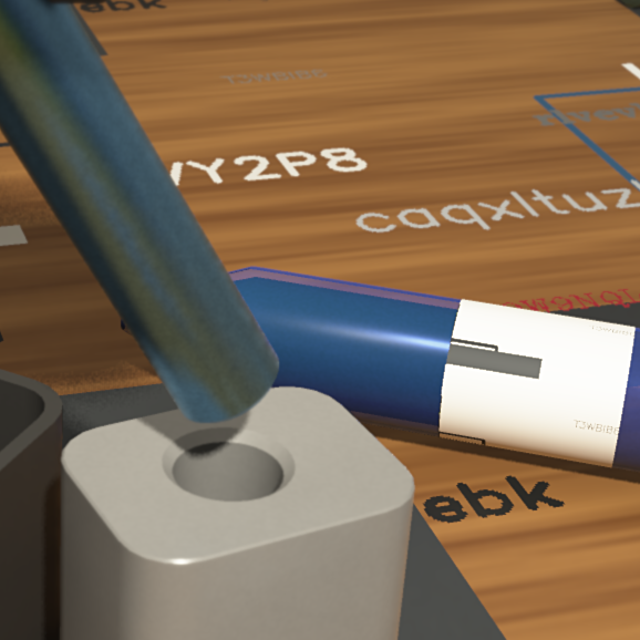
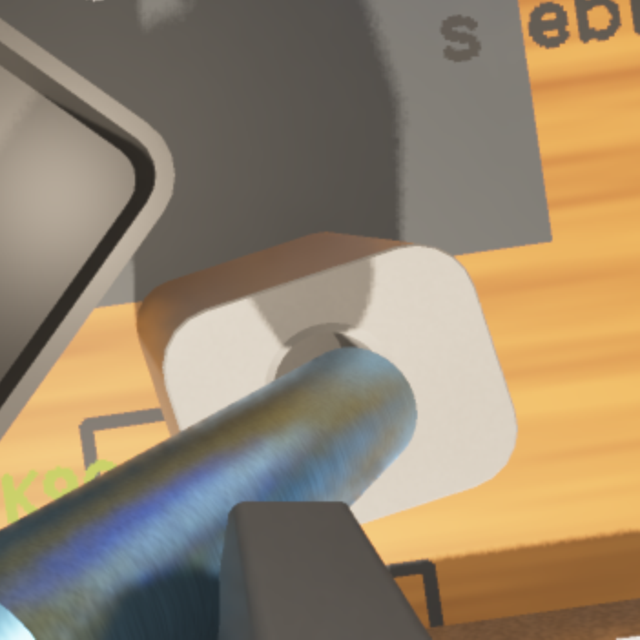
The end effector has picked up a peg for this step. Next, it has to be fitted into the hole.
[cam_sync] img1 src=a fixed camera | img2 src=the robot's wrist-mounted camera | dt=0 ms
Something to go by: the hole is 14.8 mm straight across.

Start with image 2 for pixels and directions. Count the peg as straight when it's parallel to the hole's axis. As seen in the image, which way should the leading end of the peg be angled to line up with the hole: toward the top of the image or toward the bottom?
bottom
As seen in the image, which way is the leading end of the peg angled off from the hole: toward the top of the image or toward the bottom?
top
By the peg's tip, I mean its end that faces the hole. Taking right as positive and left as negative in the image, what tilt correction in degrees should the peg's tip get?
-29.4°
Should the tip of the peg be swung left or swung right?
It should be swung left.
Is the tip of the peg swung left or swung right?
It's swung right.
